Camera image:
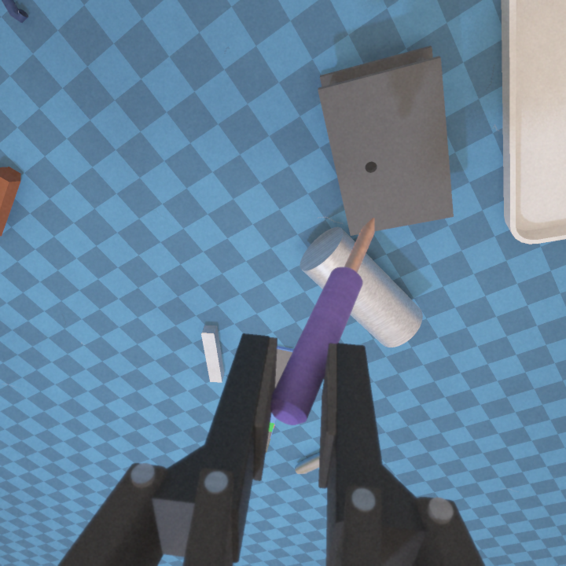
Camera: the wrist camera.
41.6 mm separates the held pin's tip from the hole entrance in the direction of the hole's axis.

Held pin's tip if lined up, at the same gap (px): (376, 209)
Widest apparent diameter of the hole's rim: 12 px
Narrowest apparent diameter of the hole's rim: 11 px
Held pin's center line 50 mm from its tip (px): (331, 312)

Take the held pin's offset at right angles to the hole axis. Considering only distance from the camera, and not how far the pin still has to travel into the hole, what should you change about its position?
Move it closer to the camera

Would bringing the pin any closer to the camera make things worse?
No
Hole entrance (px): (371, 167)

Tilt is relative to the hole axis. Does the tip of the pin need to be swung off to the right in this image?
No.

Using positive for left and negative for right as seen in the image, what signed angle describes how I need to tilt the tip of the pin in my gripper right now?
20°
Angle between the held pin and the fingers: 23 deg

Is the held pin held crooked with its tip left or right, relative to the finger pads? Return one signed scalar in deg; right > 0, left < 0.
+17

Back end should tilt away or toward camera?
toward

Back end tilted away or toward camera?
away
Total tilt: 22 deg
